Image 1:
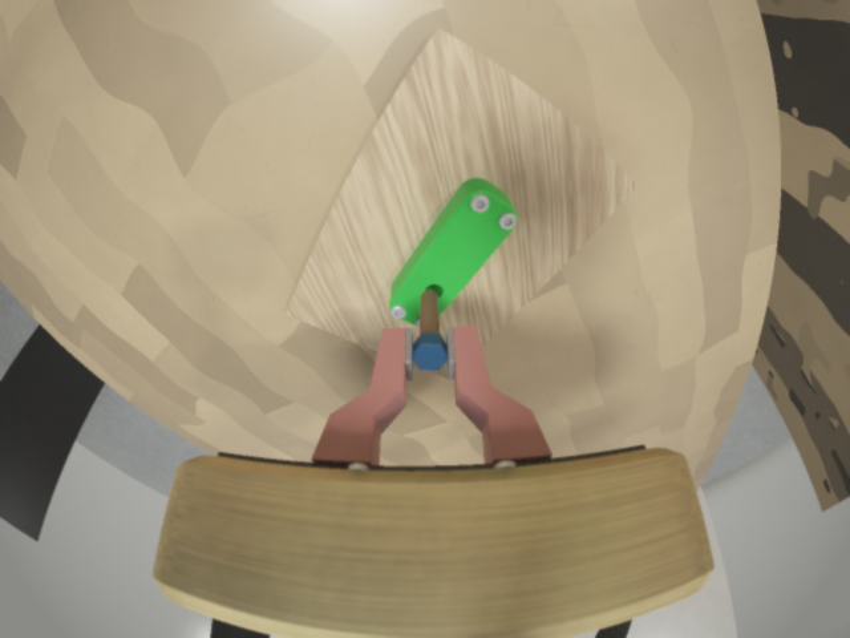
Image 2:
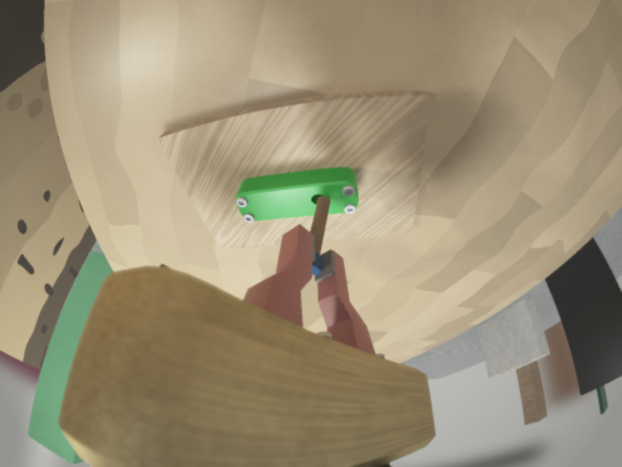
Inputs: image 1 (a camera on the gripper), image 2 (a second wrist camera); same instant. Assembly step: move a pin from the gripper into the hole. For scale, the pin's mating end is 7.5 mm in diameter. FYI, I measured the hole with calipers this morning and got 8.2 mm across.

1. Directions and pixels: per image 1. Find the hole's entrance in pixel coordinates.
[434, 291]
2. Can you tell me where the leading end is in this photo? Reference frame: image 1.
[429, 297]
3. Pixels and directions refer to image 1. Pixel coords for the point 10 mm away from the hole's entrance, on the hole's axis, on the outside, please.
[434, 306]
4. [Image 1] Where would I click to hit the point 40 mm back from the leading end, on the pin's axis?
[430, 351]
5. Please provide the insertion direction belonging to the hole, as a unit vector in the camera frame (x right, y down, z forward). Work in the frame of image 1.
[0.00, -0.68, 0.74]
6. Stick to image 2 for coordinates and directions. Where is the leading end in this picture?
[324, 200]
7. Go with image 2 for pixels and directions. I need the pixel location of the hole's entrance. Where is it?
[318, 199]
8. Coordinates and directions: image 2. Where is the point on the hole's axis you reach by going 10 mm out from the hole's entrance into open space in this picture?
[317, 211]
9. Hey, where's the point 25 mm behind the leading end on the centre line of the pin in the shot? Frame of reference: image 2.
[316, 237]
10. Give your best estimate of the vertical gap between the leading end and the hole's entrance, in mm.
0.9 mm
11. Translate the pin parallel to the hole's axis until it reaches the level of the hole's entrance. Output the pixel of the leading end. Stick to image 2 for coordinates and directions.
[324, 199]
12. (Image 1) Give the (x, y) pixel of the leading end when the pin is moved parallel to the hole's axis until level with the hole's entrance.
[429, 296]
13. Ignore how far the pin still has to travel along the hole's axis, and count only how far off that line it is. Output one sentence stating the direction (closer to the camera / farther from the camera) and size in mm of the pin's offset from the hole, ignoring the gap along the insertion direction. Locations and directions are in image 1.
The pin is 2.6 mm farther from the camera.
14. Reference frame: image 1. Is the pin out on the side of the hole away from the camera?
Yes
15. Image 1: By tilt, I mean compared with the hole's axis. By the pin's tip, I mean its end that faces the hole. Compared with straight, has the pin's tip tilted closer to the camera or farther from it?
Farther from the camera.
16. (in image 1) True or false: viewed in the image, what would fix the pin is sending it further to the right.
True
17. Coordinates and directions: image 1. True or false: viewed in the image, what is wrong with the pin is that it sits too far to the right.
False
